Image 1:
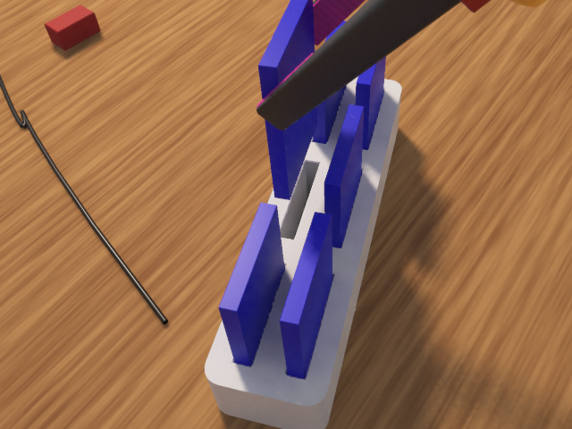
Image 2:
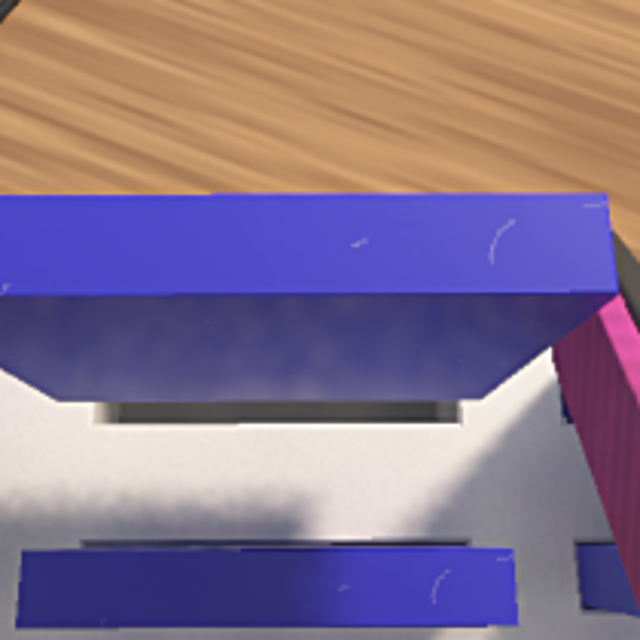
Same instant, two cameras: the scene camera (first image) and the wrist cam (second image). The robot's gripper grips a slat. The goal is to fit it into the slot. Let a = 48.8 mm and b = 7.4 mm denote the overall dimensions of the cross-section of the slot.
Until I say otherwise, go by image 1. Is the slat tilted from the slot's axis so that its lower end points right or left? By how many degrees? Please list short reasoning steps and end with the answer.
Lower end at x=297, y=158
50 mm back along its center line: x=290, y=65
If it were straight, that would be at x=290, y=65
The difference has a component of 0.0 px right
At about 2.65 px/mm, that's 0.0 / 2.65 = 0.0 mm
Its top leans asin(0.0 / 50) = 0° that way
=> 0 deg
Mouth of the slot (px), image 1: x=300, y=197
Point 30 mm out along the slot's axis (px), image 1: x=296, y=152
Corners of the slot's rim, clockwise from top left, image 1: x=305, y=160, x=319, y=162, x=294, y=239, x=278, y=236
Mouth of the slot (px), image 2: x=275, y=393
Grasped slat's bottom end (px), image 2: x=269, y=370
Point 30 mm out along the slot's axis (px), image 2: x=271, y=365
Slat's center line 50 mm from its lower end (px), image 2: x=255, y=291
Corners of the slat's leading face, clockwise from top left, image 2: x=62, y=340, x=477, y=339, x=481, y=400, x=57, y=402
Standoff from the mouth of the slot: 26.4 mm
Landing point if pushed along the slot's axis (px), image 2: x=274, y=394
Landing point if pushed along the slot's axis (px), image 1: x=300, y=198
